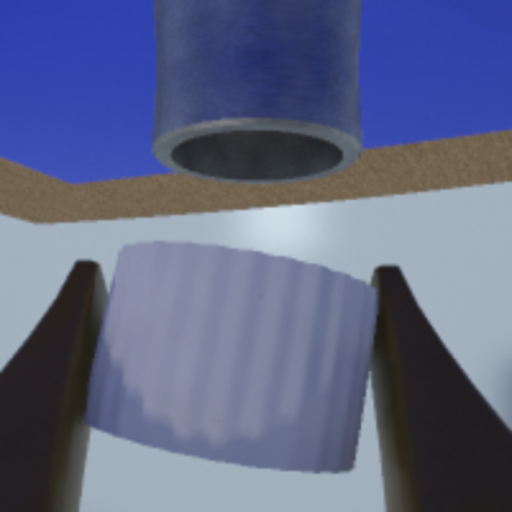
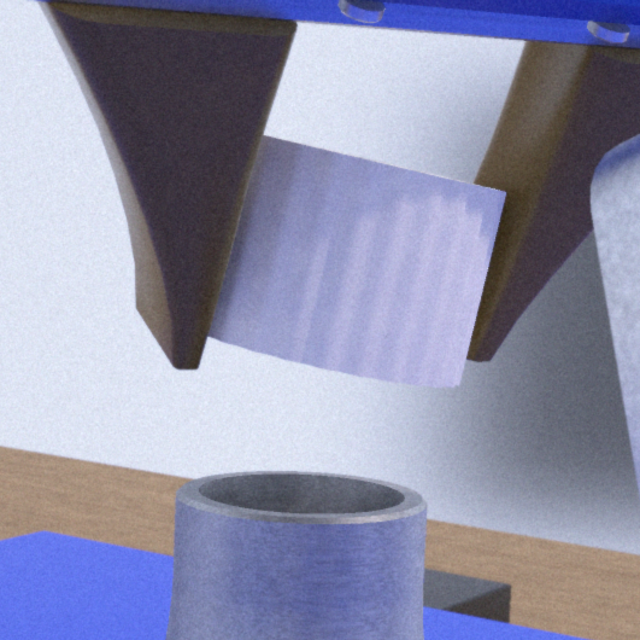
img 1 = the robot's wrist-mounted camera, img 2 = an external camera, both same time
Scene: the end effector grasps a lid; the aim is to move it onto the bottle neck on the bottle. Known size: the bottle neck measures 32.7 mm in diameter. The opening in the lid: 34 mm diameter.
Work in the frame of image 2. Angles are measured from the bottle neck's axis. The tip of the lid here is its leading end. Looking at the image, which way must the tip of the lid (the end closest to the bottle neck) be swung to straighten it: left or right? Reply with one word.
right

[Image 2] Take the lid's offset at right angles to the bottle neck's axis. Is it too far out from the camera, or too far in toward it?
Too far out from the camera, 1 mm.

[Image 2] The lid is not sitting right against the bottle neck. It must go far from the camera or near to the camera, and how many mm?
Near to the camera, by 1 mm.

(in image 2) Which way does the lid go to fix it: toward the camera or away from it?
Toward the camera, 1 mm.
